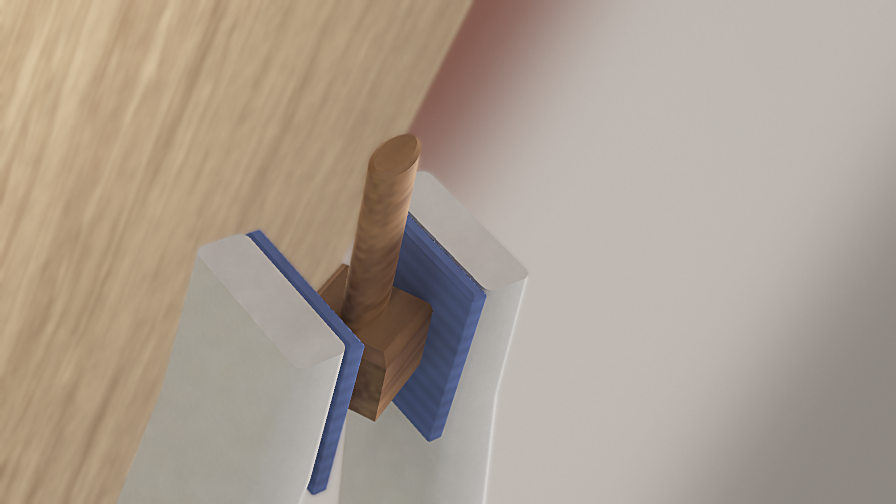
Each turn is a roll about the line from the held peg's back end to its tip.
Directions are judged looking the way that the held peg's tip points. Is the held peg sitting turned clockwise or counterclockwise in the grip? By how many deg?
clockwise, 24.9°

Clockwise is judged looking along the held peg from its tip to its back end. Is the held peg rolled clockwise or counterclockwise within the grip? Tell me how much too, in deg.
counterclockwise, 24.9°

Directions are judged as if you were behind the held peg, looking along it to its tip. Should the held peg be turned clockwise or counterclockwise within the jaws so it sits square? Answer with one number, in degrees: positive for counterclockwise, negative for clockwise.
24.9
